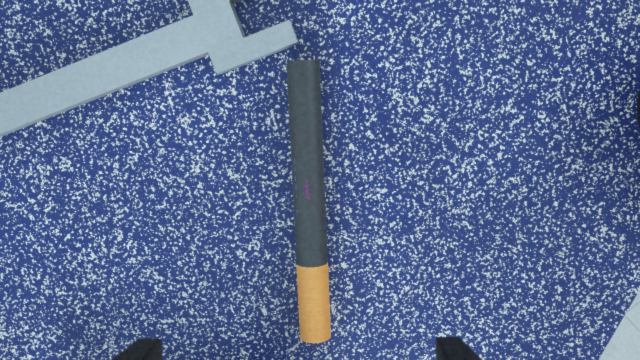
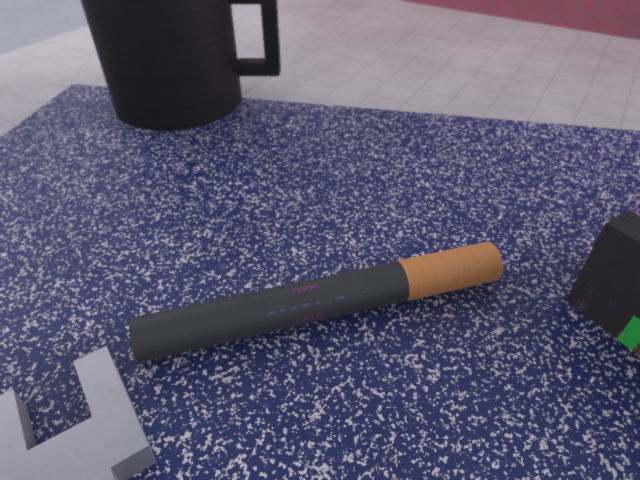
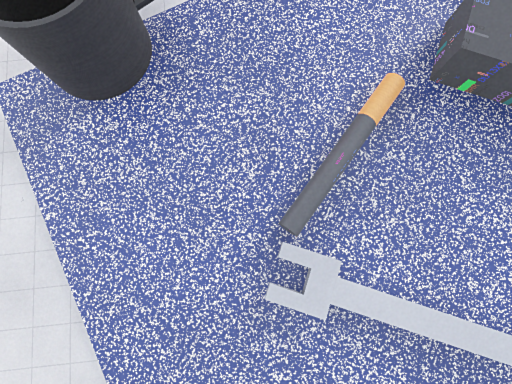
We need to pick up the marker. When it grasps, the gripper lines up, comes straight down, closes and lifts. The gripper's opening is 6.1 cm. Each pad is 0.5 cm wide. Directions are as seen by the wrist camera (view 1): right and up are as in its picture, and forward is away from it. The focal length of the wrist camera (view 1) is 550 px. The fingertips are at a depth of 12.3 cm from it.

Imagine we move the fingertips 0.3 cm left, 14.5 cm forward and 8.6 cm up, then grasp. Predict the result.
It's held firmly, and lifts cleanly.
